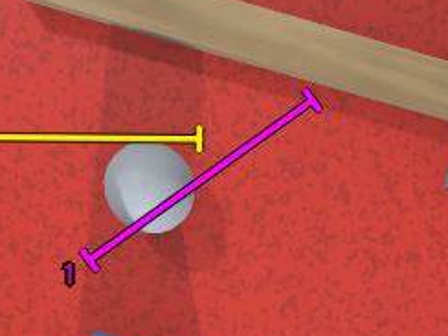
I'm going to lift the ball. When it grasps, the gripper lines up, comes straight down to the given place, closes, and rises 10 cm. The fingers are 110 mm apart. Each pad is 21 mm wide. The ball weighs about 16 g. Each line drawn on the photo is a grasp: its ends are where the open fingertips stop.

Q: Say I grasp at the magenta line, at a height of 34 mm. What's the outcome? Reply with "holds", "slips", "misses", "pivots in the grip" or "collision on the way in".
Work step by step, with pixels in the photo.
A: Open fingertips: [89, 260] and [312, 100]
Way in: clear.
The fingers overlap it by 3 mm from their tips.
They meet a corner or a slope.
That's too steep for friction to hold.
Answer: slips
